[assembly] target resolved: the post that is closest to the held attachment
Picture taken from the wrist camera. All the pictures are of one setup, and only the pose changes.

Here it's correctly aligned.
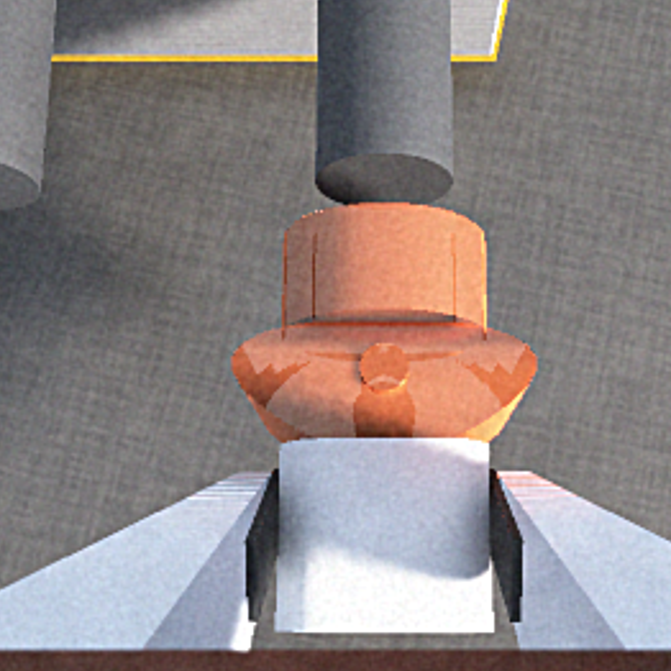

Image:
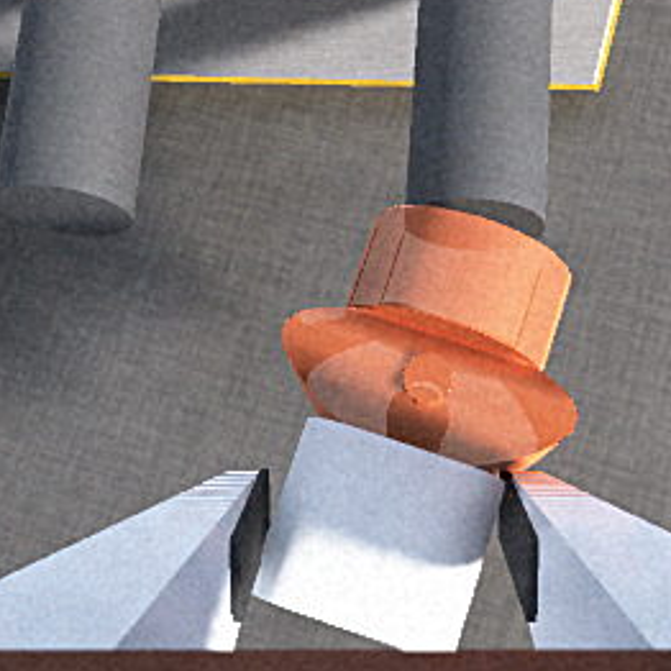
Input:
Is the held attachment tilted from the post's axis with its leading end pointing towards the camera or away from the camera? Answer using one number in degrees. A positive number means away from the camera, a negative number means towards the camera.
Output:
-1

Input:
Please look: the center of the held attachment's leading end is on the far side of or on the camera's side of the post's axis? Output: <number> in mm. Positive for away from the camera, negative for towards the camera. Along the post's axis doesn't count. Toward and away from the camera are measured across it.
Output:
0.0

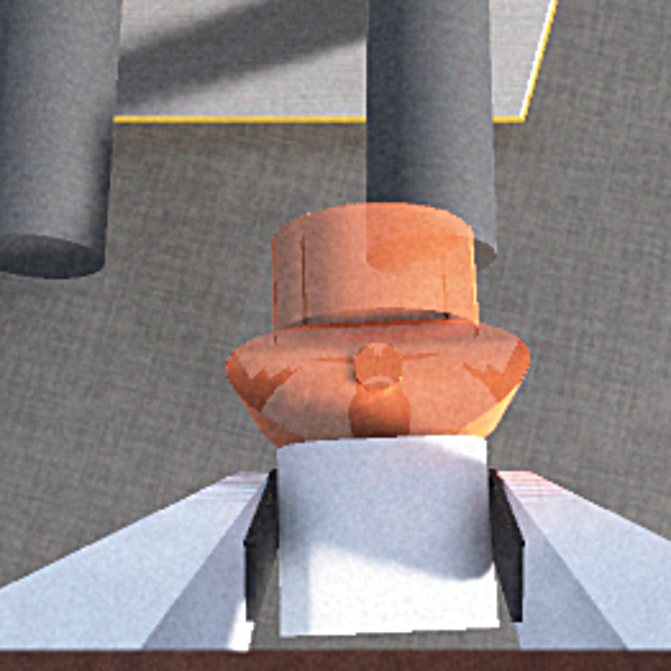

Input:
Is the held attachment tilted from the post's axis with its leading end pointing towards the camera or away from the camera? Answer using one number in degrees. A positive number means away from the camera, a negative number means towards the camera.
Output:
0

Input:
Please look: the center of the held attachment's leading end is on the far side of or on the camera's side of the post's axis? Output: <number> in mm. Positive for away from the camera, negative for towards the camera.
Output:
-12.7

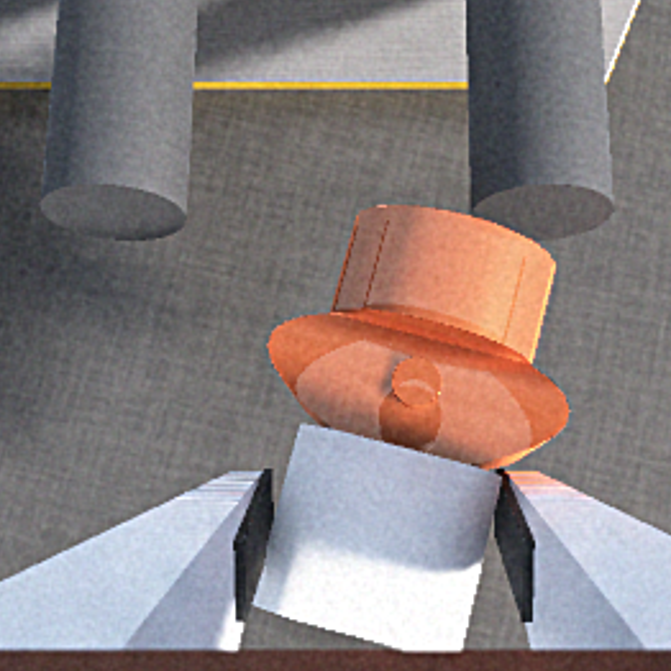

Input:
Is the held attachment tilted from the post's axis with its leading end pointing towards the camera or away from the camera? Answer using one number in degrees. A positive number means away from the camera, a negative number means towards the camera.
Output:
-4

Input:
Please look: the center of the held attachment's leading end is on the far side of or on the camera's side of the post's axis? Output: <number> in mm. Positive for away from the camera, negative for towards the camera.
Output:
-2.1

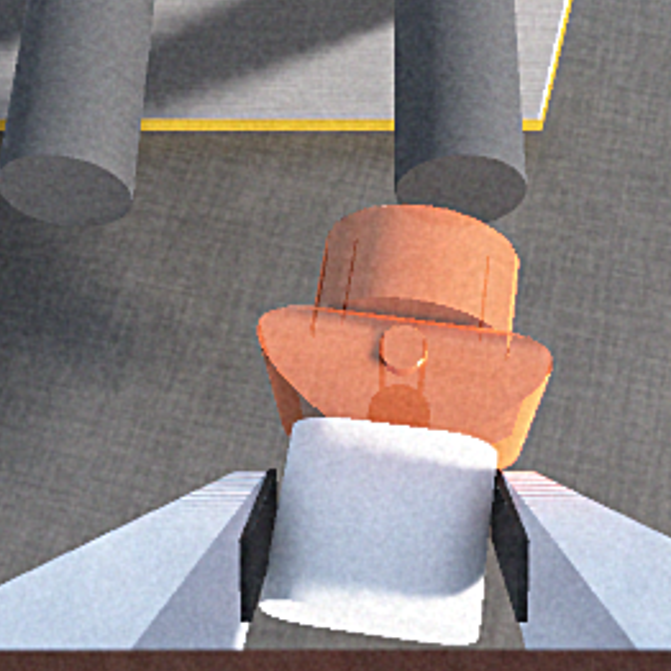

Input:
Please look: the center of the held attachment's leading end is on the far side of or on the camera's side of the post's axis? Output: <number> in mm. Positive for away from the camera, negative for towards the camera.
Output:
-0.5

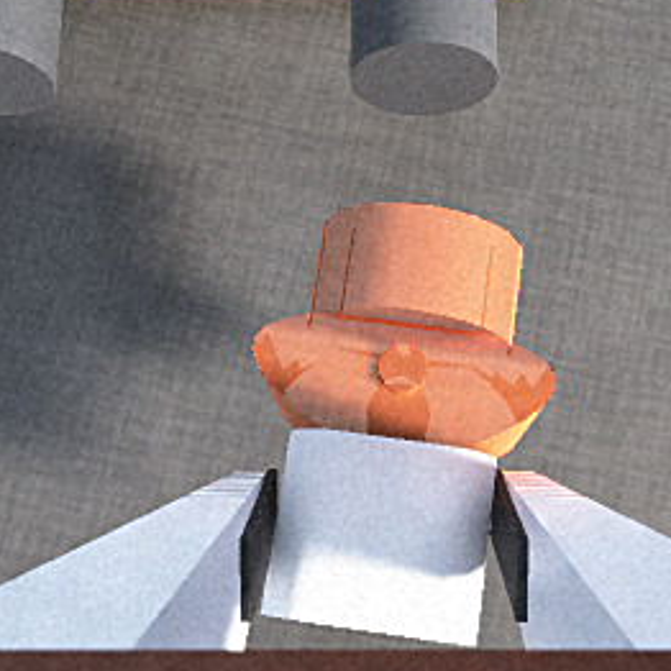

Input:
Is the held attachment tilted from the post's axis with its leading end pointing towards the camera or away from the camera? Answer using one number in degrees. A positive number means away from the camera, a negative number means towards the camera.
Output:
+1

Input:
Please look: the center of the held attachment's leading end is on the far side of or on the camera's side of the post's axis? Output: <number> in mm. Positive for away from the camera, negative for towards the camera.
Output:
+14.7

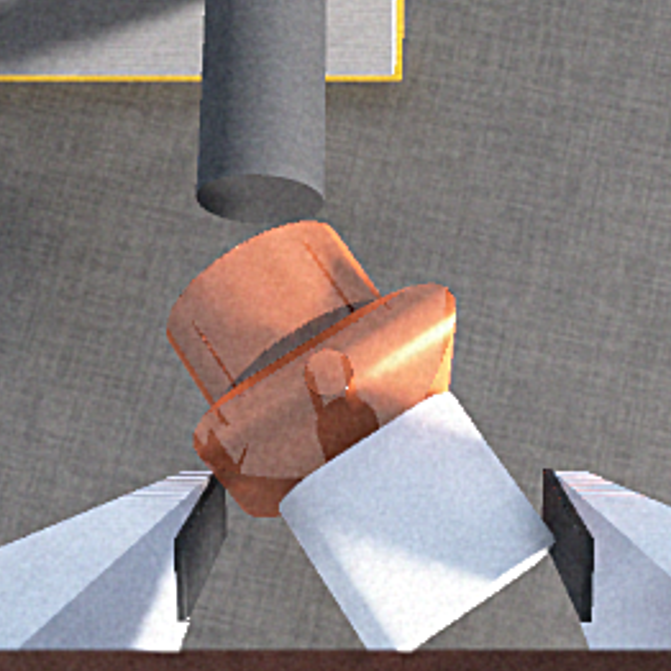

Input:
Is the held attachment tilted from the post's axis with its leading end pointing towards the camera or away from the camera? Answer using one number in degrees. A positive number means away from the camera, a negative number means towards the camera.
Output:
+11

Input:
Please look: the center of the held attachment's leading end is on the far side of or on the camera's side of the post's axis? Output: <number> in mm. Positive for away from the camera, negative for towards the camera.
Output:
-11.2
